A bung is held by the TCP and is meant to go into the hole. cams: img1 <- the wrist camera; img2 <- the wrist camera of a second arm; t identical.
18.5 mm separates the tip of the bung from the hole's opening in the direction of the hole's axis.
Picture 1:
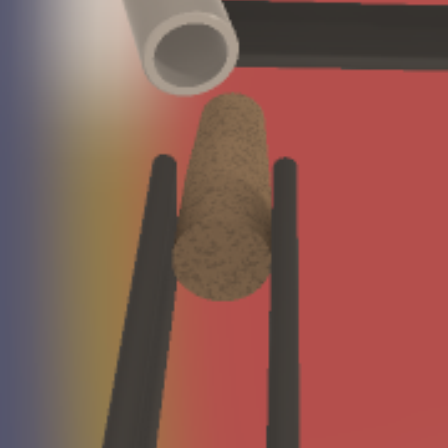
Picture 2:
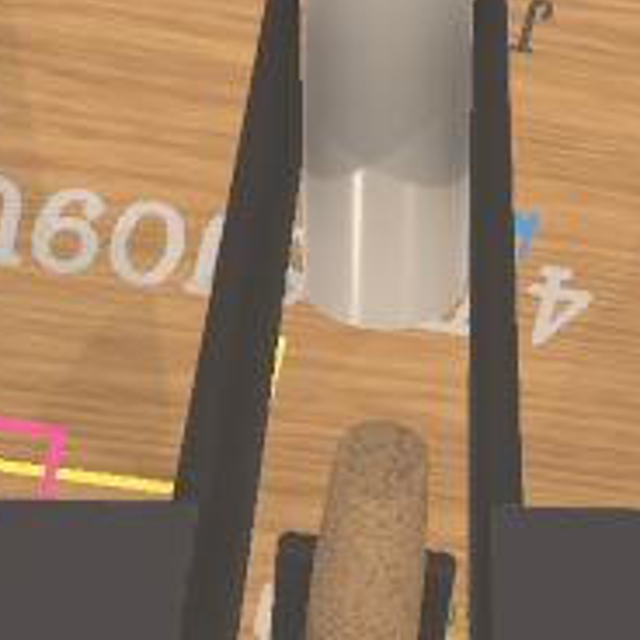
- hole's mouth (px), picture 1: (190, 55)
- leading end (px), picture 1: (232, 120)
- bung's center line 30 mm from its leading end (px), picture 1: (223, 238)
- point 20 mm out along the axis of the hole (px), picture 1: (216, 126)
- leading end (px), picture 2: (381, 459)
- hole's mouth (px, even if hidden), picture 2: (384, 284)
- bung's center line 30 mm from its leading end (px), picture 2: (361, 632)
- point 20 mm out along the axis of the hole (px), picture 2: (381, 453)
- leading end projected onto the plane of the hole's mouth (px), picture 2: (384, 300)
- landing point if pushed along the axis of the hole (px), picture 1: (207, 55)
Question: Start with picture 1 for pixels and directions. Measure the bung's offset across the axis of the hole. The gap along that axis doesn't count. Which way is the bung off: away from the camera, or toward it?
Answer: away
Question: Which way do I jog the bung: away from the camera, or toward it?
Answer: toward
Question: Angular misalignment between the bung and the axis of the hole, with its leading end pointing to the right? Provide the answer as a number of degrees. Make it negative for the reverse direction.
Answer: +13
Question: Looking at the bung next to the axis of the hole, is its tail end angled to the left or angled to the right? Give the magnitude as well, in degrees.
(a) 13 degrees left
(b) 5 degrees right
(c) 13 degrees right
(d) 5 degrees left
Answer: a
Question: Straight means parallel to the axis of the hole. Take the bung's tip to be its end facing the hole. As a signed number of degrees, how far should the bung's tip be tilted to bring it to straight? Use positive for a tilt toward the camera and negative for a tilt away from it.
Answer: +9°
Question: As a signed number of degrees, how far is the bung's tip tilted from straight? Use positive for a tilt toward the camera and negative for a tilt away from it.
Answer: -9°
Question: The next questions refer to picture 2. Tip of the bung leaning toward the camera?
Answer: Yes
